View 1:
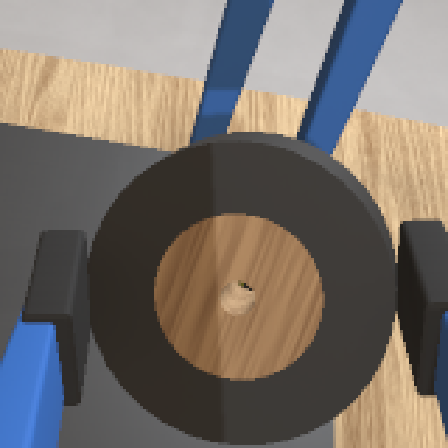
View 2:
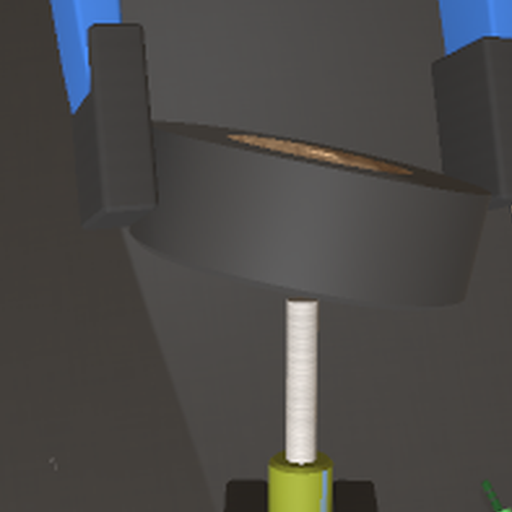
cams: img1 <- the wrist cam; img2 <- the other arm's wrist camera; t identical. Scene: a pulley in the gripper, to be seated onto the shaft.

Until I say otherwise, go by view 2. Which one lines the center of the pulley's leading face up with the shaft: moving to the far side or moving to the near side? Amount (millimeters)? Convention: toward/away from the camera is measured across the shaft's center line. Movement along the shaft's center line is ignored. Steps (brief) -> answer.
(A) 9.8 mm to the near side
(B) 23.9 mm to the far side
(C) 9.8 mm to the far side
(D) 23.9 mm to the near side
View 2: leading end at [297, 262], shaft at [302, 299]
View 1: leading end at [251, 275], shaft at [221, 318]
Let g be the gap along the axis, d the offset away from view 2's camera, and s the offset to the right in view 2
s ≈ -0.7 mm
In view 2 it looks 4.5 mm out along the axis: 0.98 g + 0.2 d = 4.5
In view 1 it looks -5.9 mm out along the axis: 0.34 g + 0.86 d - 0.38 s = -5.9
Solving: g = 6.6 mm, d = -9.8 mm
Answer: C
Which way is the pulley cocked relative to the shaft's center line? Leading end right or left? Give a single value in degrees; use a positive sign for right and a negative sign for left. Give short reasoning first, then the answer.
Leading end at [297, 262]
10 mm back along its center line: [314, 182]
If it were straight, that would be at [297, 180]
The difference has a component of 16.3 px right
At about 8.52 px/mm, that's 16.3 / 8.52 = 1.9 mm
Its back end leans asin(1.9 / 10) = 11° that way, so its leading end points left
Answer: -11
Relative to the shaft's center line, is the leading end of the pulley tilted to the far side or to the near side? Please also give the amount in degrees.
0°
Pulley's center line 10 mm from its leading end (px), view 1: [241, 291]
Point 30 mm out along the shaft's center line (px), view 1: [224, 399]
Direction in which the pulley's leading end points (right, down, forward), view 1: [0.18, -0.25, 0.95]
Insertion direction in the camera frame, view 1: [0.01, -0.33, 0.94]
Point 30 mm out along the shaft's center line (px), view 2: [303, 69]
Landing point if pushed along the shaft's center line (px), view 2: [297, 315]
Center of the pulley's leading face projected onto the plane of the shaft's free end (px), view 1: [250, 261]
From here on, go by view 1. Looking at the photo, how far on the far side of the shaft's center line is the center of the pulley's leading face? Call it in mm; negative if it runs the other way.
-8.4
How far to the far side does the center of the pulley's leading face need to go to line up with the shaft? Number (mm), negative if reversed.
8.4
